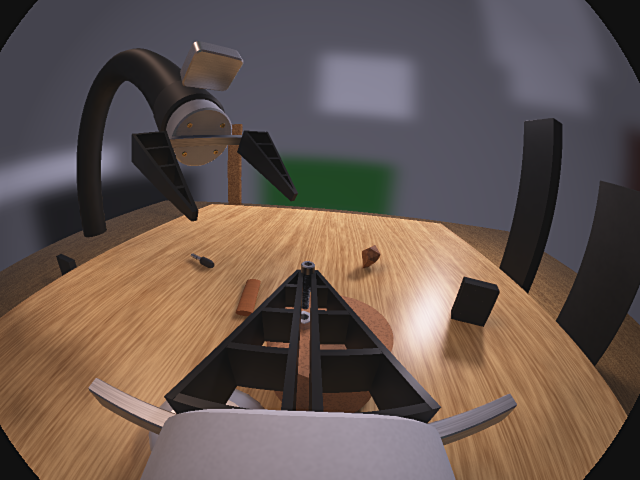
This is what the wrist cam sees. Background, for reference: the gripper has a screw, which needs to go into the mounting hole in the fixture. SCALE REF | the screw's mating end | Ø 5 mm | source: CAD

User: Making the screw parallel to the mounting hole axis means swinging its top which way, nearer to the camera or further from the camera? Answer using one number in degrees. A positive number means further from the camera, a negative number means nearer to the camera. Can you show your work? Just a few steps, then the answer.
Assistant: Leading end at [304, 307]
30 mm back along its center line: [308, 265]
If it were straight, that would be at [307, 263]
The difference has a component of 1.4 px nearer to the camera
At about 0.8 px/mm, that's 1.4 / 0.8 = 1.7 mm
Its top leans asin(1.7 / 30) = 3° that way, so its leading end points further from the camera
=> 3
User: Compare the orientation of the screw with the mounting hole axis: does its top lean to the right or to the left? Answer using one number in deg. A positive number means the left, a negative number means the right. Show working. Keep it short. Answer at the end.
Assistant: Leading end at [304, 307]
30 mm back along its center line: [308, 265]
If it were straight, that would be at [307, 263]
The difference has a component of 1.1 px to the right
At about 1.82 px/mm, that's 1.1 / 1.82 = 0.6 mm
Its top leans asin(0.6 / 30) = 1° that way, so its leading end points to the left
=> -1
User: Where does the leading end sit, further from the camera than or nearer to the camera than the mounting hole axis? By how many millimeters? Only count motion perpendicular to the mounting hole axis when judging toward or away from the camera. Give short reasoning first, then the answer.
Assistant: Leading end at [304, 307], mounting hole at [304, 316]
Gap along the axis ≈ 4.7 mm
Pushed straight in, it lands at [304, 313]
Its miss has a component of 3.6 px further from the camera
Scale that way ≈ 1.0 px/mm
Offset = 3.6 / 1.0 = 3.6 mm
=> Further, 3.6 mm
